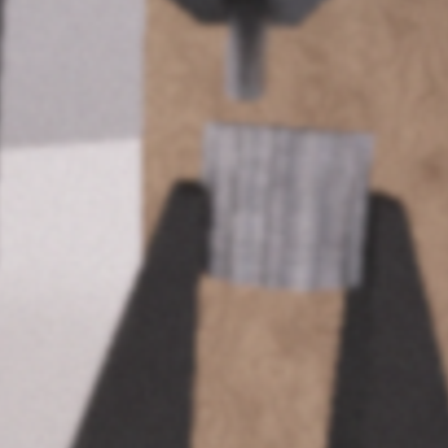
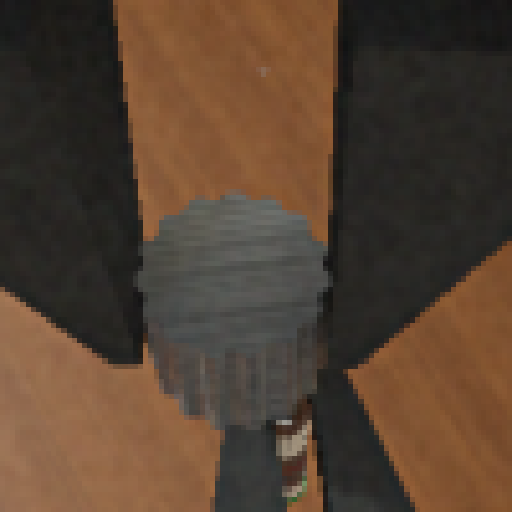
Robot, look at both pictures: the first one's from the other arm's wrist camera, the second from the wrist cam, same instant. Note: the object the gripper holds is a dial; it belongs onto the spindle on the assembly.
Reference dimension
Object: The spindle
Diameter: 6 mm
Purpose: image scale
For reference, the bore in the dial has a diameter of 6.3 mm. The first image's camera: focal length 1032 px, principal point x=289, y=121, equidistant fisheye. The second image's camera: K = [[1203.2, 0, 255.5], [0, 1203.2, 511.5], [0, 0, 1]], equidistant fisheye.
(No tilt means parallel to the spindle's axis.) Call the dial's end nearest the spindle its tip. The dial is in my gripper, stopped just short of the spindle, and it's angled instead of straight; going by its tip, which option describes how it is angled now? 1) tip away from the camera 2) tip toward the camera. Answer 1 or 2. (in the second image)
2
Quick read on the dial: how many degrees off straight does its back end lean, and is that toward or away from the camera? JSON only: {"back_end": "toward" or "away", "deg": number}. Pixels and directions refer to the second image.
{"back_end": "away", "deg": 12}
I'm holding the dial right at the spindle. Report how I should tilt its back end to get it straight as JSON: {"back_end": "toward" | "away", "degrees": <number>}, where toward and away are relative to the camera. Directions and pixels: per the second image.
{"back_end": "toward", "degrees": 12}
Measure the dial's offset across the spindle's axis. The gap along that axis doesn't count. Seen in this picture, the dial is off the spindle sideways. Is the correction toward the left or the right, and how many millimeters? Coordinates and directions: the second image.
Toward the right, 6.0 mm
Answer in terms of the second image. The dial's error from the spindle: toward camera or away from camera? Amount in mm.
Toward camera, 6.3 mm.
